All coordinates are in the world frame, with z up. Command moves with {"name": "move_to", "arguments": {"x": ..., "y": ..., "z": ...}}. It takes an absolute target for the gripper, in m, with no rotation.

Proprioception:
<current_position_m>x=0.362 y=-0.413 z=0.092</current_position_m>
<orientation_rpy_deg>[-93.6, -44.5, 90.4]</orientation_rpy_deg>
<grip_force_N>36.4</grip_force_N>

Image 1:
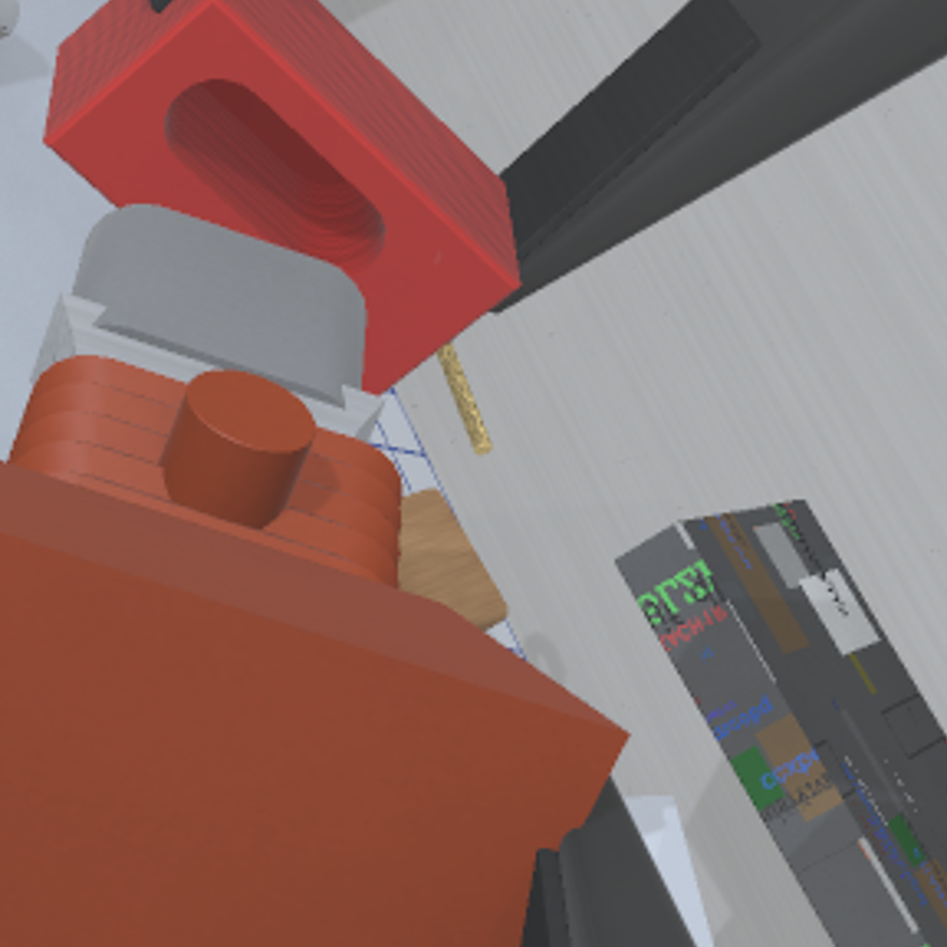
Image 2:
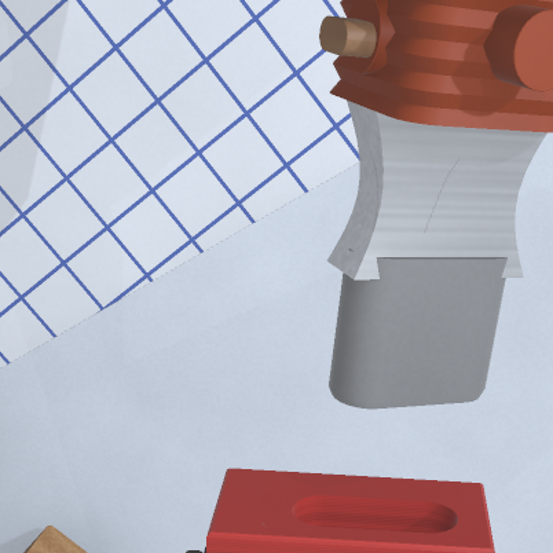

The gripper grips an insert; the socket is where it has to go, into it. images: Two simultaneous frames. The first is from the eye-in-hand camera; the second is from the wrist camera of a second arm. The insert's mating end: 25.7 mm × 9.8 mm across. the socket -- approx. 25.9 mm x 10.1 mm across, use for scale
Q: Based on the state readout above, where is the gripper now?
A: x=0.362 y=-0.413 z=0.092
